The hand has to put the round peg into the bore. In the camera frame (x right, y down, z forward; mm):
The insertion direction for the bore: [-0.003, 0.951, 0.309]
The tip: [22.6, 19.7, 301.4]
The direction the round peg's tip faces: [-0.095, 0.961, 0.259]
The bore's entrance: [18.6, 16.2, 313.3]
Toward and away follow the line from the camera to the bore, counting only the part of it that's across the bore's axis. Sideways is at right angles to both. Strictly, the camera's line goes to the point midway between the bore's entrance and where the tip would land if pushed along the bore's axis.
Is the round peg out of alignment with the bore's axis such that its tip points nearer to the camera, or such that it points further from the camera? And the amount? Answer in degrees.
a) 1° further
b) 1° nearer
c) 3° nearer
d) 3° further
c
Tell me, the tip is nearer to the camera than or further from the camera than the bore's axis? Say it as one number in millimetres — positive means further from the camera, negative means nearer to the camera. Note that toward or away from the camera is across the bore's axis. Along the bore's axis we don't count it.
-12.1
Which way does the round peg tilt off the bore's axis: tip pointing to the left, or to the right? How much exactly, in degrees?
5° left
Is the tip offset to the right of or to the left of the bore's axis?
Right
